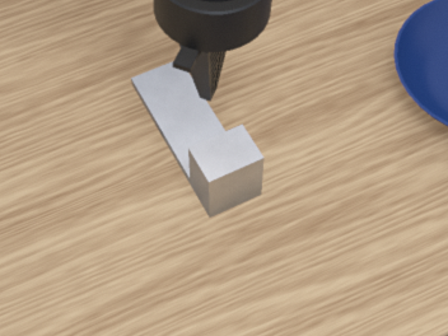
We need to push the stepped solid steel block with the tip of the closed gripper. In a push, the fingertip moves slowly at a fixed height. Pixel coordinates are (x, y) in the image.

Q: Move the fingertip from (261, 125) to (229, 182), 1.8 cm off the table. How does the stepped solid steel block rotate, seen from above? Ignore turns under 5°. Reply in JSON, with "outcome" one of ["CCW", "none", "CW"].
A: {"outcome": "CW"}
